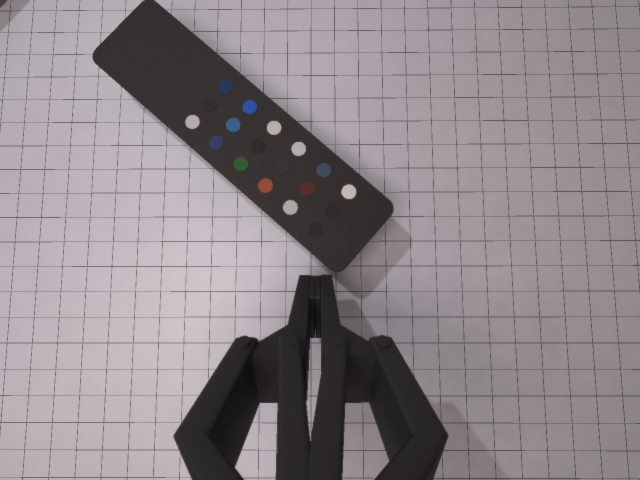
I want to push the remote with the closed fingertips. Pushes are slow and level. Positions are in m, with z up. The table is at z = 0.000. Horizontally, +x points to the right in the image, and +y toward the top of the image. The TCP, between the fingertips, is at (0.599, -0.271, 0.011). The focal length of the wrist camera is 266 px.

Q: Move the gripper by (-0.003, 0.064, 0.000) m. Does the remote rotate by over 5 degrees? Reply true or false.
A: true
